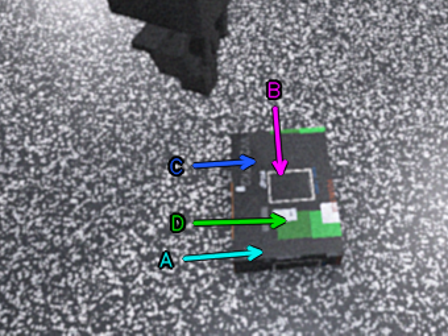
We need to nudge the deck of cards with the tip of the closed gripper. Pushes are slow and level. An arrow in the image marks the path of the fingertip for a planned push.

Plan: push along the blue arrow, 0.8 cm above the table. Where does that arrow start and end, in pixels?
From [194, 165] to [252, 161]

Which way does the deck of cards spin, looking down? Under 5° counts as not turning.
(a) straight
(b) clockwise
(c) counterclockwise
b
